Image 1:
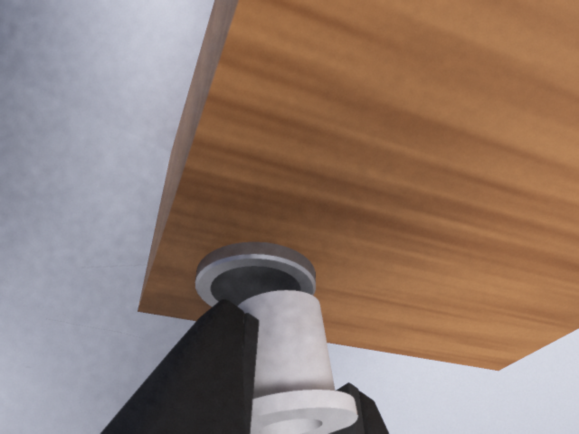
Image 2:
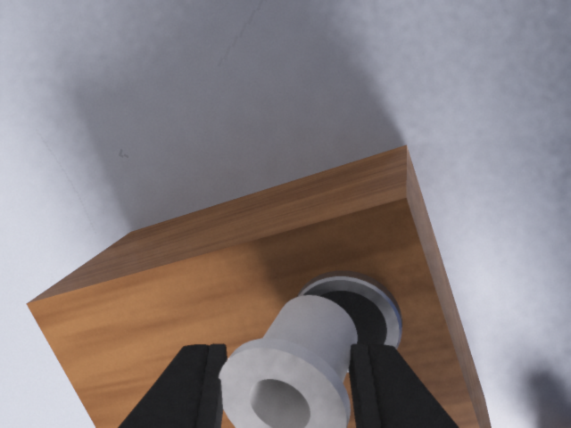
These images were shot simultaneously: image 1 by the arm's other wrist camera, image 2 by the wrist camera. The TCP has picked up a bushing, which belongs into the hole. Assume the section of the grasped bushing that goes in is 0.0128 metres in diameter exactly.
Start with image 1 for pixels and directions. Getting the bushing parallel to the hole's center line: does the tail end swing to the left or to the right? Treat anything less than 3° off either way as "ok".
left
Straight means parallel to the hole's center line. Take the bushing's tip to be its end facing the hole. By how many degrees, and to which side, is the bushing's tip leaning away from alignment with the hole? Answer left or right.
7 degrees, left
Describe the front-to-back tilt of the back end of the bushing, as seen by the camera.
Leaning away from the camera
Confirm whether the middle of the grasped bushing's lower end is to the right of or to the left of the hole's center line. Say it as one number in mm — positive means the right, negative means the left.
3
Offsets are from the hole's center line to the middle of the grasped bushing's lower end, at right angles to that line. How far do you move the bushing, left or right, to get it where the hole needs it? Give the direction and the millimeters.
3 mm left
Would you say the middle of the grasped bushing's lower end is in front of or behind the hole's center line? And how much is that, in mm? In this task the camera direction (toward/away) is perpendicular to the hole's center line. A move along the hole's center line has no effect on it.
3 mm behind
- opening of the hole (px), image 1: (255, 290)
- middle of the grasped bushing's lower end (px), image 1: (277, 311)
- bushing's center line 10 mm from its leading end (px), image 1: (285, 378)
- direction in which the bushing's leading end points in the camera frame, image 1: [-0.13, -0.80, 0.59]
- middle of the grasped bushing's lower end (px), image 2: (316, 331)
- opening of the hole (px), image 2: (344, 327)
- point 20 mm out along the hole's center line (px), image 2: (324, 421)
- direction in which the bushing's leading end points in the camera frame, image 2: [0.34, -0.36, 0.87]
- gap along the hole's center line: 2 mm
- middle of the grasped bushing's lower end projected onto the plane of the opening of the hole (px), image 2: (318, 324)
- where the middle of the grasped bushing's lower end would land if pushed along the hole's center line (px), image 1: (277, 300)
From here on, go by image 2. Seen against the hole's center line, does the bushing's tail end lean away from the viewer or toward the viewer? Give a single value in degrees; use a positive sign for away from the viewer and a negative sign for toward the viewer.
4
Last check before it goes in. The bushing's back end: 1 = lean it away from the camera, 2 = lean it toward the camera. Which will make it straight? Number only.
2
